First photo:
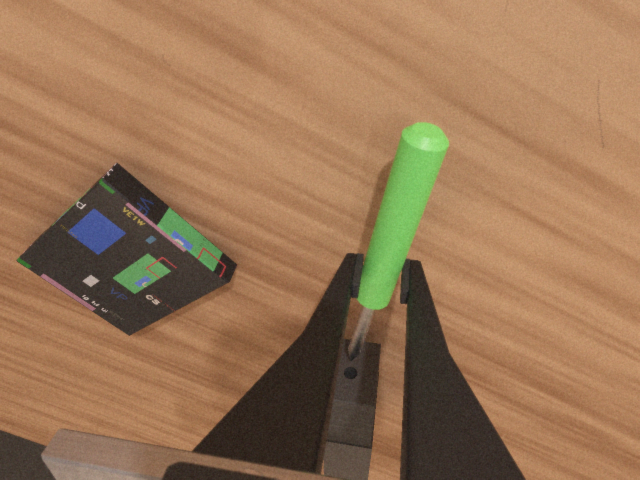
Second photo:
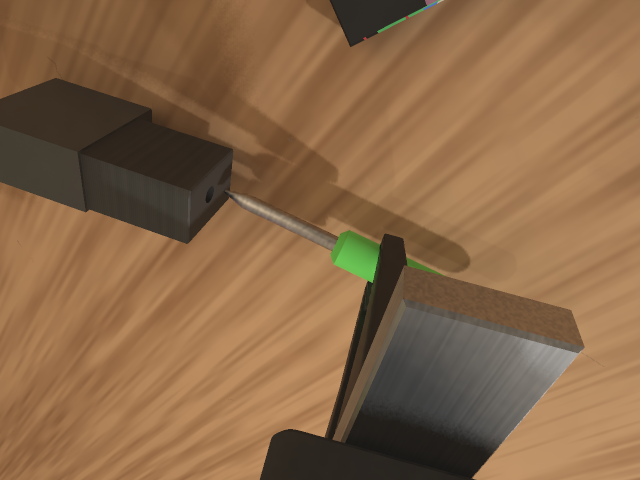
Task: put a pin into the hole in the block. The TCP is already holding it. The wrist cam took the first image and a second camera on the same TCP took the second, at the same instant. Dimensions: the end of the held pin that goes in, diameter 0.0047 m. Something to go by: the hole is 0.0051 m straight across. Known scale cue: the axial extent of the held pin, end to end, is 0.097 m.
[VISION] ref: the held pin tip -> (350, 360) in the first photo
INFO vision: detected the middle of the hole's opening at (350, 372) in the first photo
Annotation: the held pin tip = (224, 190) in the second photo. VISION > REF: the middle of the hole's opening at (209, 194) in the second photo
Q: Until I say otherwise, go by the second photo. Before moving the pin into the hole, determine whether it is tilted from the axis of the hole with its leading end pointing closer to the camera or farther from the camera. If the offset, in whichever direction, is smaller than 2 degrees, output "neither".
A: Closer
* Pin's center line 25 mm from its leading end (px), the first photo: (364, 320)
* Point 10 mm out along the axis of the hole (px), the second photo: (241, 205)
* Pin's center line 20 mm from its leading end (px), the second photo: (285, 220)
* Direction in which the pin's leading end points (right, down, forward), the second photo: [-0.90, -0.43, 0.01]
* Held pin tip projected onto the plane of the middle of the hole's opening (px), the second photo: (215, 187)
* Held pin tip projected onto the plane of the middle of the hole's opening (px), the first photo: (350, 364)
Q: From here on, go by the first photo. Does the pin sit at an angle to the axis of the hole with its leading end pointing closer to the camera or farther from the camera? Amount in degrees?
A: 0 degrees
